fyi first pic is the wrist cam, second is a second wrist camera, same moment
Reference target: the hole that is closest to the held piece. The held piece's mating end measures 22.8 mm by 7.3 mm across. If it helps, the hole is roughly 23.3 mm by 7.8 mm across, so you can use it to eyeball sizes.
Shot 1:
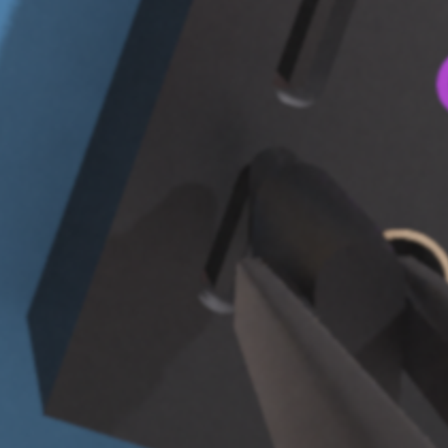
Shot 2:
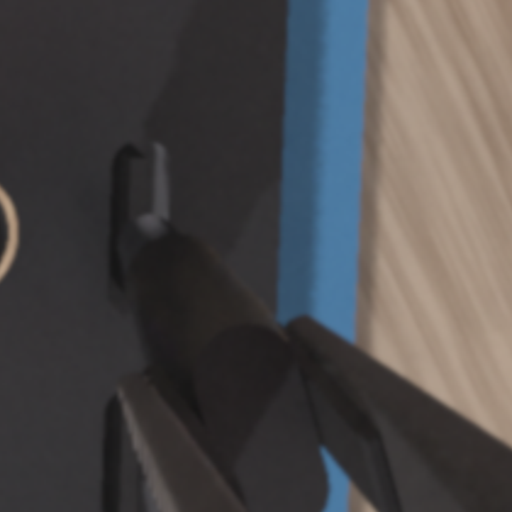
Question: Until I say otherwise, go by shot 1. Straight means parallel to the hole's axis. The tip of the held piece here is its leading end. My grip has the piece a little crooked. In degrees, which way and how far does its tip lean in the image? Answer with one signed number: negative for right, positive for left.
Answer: 2°
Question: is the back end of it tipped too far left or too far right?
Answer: right
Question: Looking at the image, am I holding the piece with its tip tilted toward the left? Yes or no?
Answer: Yes
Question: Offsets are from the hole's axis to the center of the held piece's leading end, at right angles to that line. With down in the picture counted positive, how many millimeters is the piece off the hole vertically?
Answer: -5.3 mm
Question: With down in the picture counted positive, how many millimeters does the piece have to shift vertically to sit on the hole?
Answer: 5.3 mm
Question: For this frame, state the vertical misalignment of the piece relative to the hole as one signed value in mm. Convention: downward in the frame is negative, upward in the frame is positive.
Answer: +5.3 mm
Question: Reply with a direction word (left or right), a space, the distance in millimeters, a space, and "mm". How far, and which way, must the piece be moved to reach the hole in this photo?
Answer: left 1.6 mm
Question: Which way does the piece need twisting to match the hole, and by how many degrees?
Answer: Clockwise, 18°
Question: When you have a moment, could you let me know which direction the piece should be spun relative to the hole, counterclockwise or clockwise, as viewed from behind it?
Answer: Clockwise
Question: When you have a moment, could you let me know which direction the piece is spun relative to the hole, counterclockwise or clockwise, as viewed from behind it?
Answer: Counterclockwise
